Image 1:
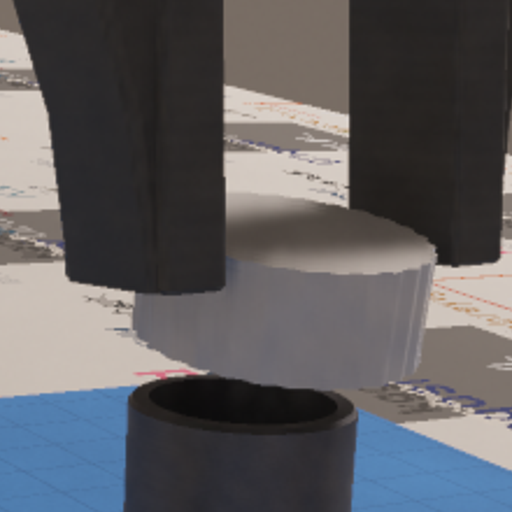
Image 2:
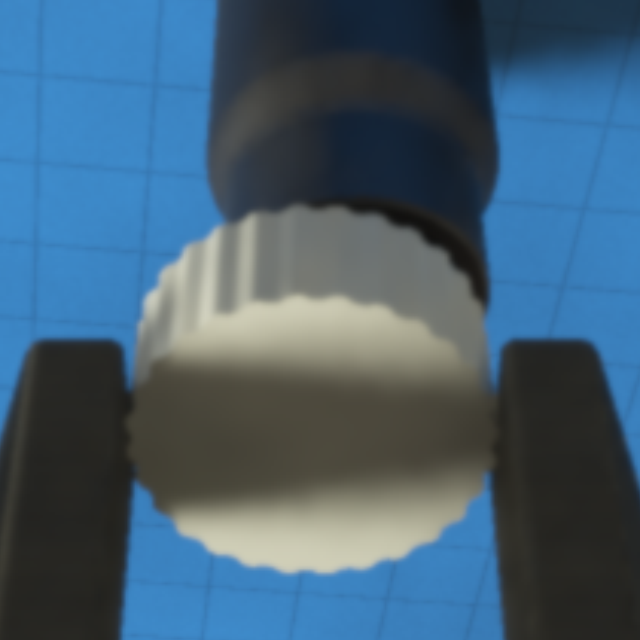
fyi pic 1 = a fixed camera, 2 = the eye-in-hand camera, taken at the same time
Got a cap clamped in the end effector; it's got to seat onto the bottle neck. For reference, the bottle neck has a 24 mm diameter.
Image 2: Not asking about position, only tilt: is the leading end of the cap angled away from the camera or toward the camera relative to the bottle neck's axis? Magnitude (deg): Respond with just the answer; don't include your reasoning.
Away, 6°

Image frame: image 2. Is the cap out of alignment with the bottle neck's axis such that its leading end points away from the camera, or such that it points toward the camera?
Away

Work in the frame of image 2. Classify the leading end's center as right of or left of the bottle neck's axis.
Left

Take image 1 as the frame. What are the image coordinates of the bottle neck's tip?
(243, 400)

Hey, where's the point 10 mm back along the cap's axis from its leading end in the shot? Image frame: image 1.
(288, 247)

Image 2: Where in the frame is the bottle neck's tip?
(356, 300)

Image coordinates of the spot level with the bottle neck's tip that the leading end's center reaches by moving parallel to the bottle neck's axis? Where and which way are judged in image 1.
(272, 396)

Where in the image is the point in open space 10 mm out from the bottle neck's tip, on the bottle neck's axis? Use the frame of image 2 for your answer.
(358, 384)

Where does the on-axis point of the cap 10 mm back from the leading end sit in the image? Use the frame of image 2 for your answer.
(312, 427)

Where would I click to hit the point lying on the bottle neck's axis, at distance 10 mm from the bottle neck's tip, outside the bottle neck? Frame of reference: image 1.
(248, 304)

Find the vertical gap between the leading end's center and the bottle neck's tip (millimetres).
5.8 mm

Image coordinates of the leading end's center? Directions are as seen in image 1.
(276, 341)

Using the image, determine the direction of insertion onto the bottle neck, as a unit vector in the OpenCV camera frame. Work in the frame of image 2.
[0.00, -0.60, 0.80]

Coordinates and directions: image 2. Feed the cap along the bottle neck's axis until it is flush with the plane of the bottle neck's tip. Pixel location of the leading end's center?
(312, 299)

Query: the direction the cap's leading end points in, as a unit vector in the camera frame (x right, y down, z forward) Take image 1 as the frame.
[-0.14, 0.88, 0.45]

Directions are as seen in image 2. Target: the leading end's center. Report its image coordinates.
(312, 347)

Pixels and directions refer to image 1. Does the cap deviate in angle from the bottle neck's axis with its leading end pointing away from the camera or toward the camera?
Away

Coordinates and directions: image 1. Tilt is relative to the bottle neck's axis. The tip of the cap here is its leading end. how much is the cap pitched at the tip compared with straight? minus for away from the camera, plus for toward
-4°
